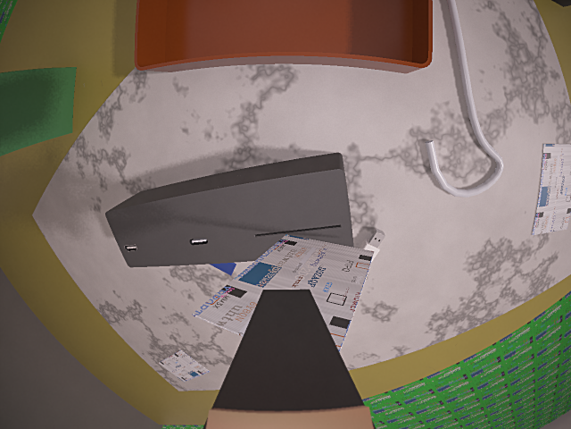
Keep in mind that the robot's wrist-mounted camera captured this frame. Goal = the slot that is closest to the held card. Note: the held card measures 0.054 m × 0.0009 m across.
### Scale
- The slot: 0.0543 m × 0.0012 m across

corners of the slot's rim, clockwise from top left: (256, 234), (338, 225), (338, 227), (256, 236)
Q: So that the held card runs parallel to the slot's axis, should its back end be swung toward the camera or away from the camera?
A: away
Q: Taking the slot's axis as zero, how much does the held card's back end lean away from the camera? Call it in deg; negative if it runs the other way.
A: -4
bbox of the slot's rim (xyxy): [256, 225, 338, 236]
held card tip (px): (328, 243)
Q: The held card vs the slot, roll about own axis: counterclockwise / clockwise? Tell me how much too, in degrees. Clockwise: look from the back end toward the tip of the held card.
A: clockwise, 12°
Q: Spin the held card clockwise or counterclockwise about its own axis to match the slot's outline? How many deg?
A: counterclockwise, 12°
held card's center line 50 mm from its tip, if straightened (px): (324, 300)
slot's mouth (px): (296, 231)
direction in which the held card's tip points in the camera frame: [0.41, -0.30, 0.86]
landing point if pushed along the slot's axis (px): (329, 236)
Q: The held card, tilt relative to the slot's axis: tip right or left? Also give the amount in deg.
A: right, 15°
